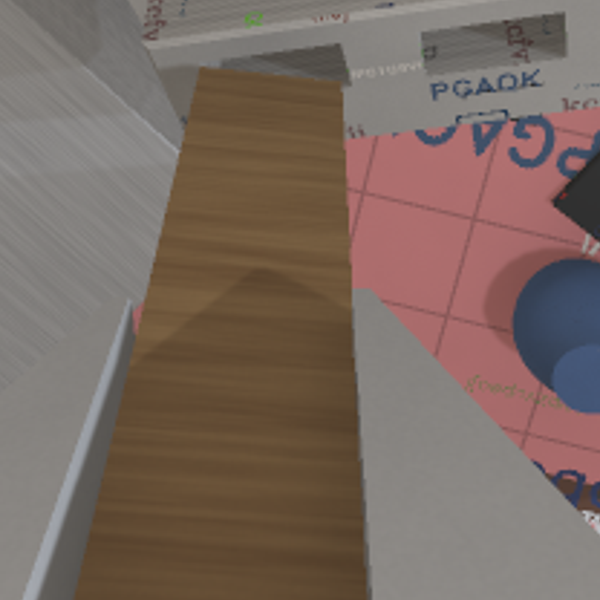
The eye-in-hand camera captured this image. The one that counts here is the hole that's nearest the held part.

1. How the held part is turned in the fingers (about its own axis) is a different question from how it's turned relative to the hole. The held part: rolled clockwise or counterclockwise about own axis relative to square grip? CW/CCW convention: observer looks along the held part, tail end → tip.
clockwise

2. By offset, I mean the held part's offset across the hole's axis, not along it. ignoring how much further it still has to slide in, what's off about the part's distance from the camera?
it's too far

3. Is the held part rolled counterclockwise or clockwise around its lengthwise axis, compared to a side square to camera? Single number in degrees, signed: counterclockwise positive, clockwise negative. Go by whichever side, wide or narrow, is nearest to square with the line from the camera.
-1

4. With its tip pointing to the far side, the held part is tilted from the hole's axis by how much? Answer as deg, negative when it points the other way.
22

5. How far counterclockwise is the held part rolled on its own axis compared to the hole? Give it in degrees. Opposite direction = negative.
-18

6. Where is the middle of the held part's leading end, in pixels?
x=268, y=102

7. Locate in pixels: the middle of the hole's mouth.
x=277, y=74

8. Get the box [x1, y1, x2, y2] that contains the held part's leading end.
[195, 66, 341, 137]

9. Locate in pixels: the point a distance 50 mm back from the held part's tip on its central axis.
x=251, y=280

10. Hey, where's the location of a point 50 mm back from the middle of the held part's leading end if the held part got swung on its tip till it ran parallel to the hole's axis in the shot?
x=257, y=367

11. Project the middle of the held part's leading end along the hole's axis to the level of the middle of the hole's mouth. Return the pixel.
x=268, y=83

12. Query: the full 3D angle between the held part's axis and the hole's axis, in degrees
22°
